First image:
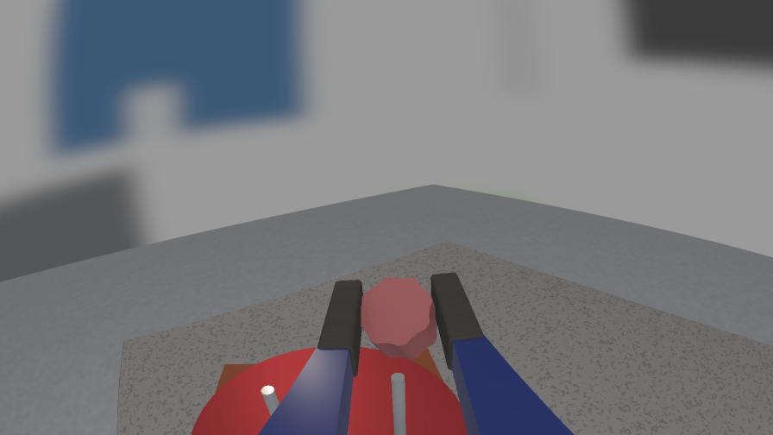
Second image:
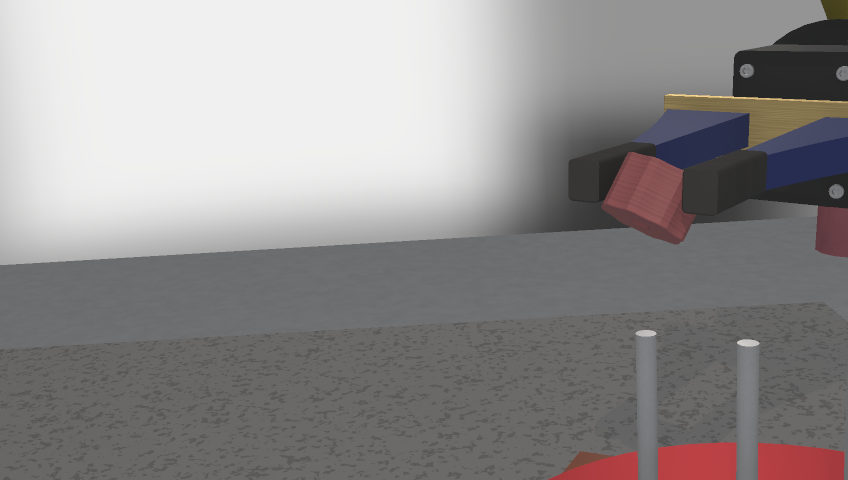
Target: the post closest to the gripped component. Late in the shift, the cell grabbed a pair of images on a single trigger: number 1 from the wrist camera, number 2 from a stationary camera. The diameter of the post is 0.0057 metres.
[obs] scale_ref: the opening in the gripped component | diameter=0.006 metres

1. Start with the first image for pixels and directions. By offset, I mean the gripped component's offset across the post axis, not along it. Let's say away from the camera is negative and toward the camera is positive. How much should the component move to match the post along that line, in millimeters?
-4.8 mm
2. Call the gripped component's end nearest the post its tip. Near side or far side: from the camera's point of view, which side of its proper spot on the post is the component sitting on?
Near side
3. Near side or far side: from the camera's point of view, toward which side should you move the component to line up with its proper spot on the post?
Far side
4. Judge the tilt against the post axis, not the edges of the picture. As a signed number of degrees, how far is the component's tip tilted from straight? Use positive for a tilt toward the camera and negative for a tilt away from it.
-33°
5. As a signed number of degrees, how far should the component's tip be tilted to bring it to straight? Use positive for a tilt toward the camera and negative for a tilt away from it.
+33°
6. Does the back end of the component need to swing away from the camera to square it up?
Yes
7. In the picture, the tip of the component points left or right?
right
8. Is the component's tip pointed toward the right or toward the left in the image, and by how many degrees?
Toward the right, 13°
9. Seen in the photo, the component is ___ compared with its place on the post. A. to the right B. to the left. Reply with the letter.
A
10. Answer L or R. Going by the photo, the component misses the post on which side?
R
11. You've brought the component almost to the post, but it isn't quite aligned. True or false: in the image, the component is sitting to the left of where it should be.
False
